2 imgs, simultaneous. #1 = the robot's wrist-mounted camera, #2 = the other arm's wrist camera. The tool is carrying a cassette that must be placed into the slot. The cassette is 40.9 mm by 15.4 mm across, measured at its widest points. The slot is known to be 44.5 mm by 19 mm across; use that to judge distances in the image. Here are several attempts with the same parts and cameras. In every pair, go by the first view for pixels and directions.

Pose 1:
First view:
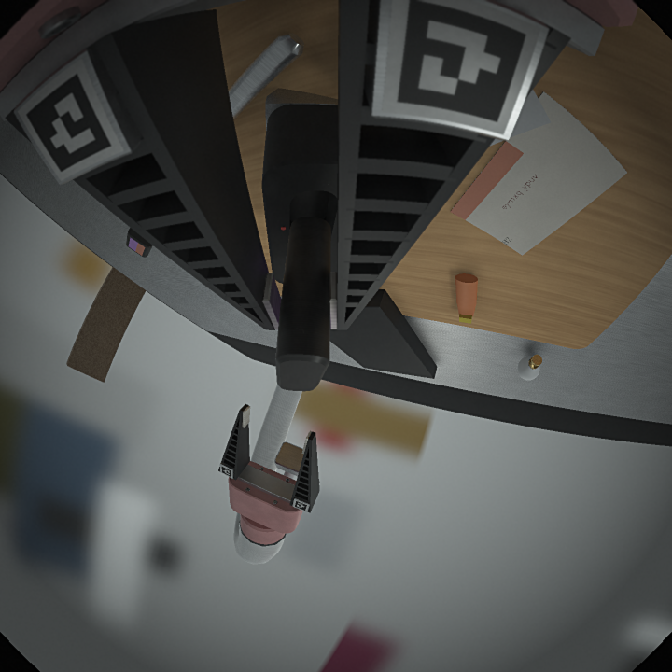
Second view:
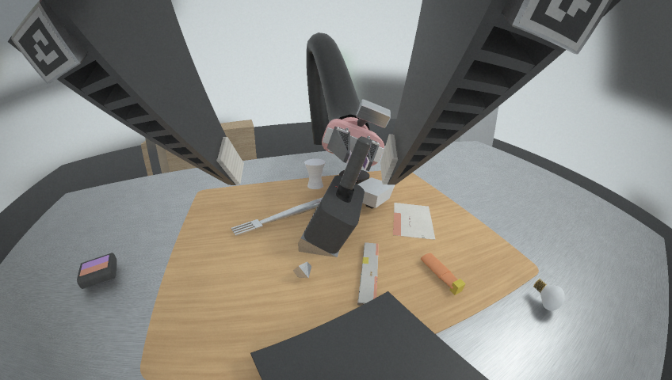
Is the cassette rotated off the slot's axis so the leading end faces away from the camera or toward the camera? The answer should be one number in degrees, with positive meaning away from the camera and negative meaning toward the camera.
8

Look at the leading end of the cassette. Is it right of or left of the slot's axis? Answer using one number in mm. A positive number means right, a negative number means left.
-3
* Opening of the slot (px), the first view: (311, 226)

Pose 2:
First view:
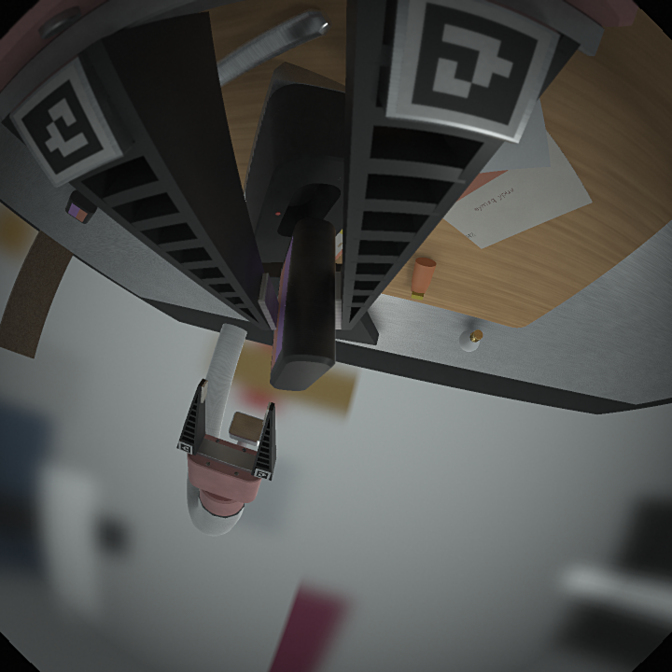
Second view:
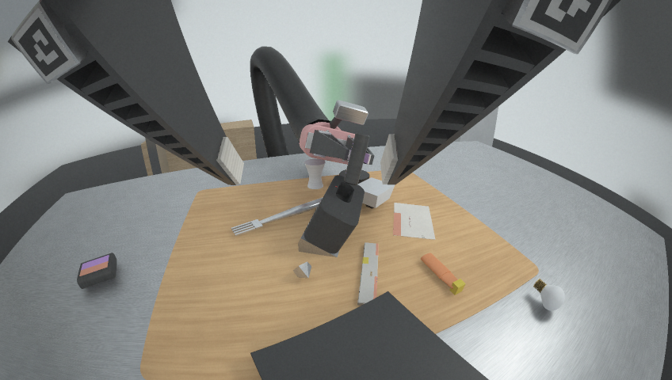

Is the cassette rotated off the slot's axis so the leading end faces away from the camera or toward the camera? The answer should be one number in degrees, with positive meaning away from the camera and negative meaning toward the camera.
19

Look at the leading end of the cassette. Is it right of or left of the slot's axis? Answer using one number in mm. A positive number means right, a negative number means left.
-2
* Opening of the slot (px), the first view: (306, 213)

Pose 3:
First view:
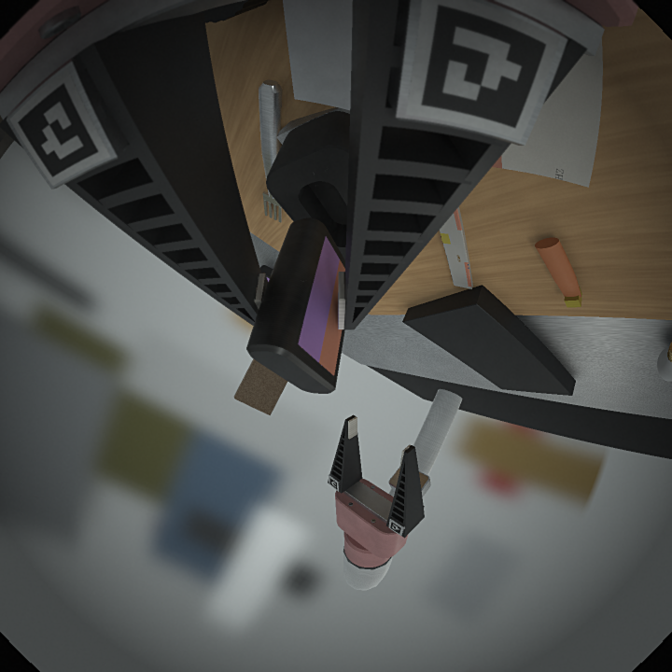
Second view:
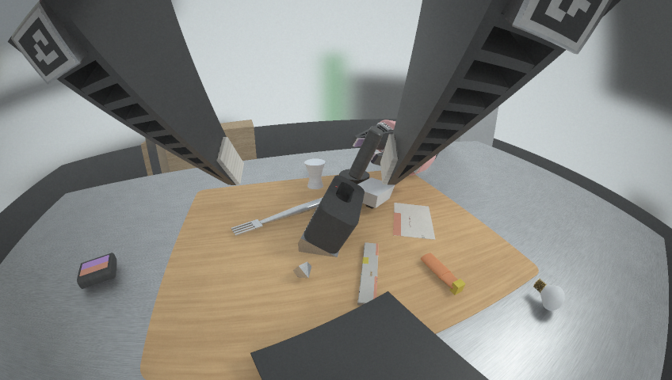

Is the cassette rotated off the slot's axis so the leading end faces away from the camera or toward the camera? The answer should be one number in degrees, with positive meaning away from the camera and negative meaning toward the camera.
1

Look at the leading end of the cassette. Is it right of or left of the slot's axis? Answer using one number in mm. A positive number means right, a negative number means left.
-2
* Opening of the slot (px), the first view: (332, 217)

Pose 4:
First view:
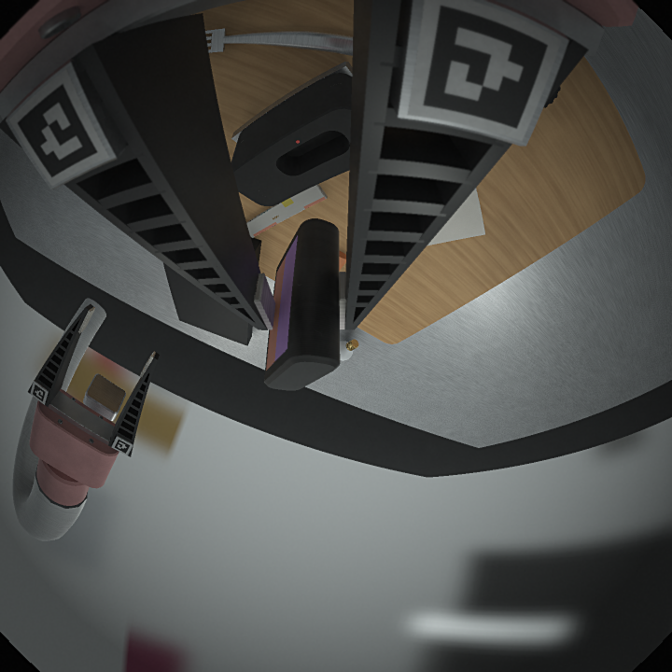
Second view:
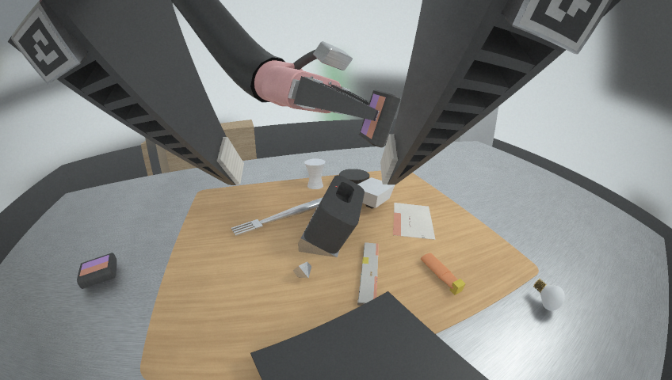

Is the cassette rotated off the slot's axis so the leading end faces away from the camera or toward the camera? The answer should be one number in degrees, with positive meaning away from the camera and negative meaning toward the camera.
11

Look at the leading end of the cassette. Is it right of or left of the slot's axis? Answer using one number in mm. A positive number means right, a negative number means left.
-2
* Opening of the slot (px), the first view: (311, 154)

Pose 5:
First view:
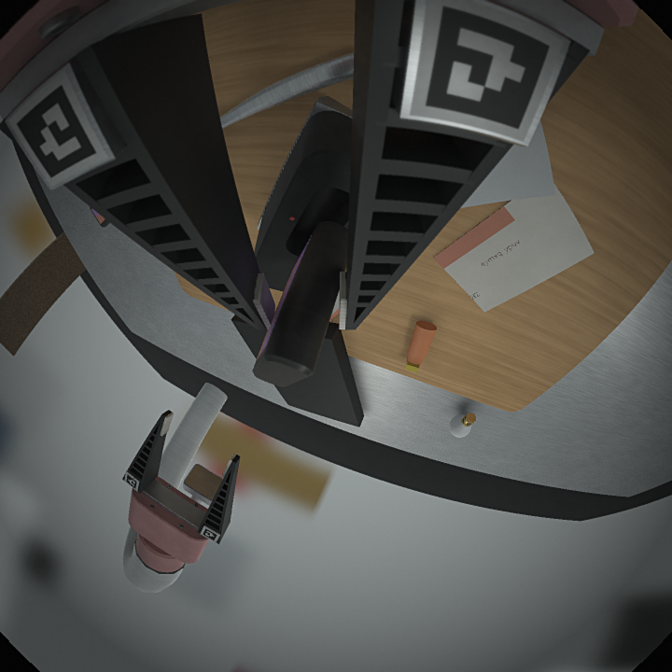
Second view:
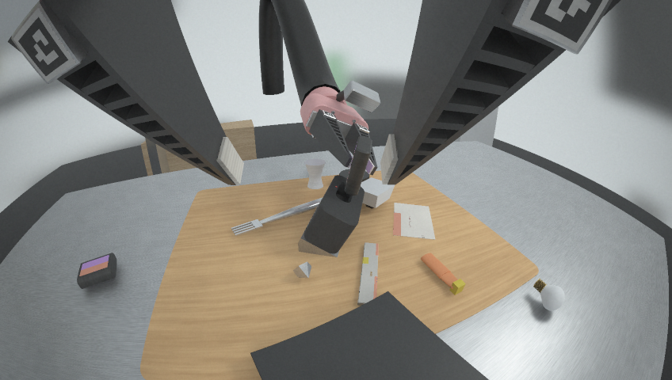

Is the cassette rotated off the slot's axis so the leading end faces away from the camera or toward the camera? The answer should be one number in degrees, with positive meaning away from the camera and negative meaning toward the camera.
-2

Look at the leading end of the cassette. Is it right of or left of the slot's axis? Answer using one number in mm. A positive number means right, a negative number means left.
2
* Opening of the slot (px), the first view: (318, 227)
